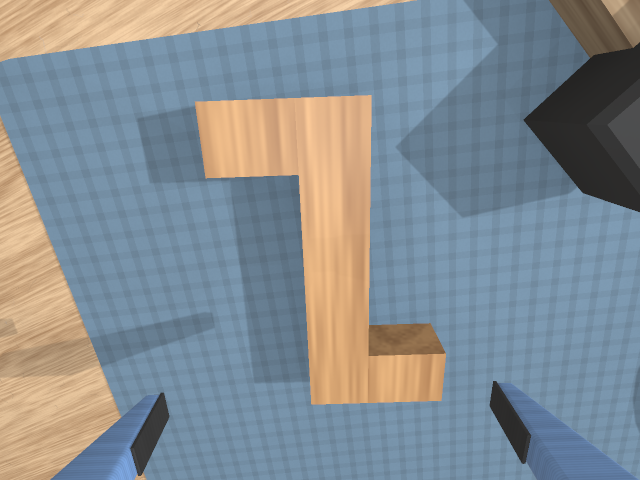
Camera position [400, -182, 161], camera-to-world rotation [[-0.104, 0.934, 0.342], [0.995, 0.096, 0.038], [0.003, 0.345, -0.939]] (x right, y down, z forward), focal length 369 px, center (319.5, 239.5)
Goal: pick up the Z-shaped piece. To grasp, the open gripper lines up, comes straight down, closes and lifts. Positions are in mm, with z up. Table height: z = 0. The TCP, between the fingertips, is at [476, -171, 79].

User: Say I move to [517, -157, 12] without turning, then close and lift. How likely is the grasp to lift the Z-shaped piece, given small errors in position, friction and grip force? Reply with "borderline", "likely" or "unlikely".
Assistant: borderline
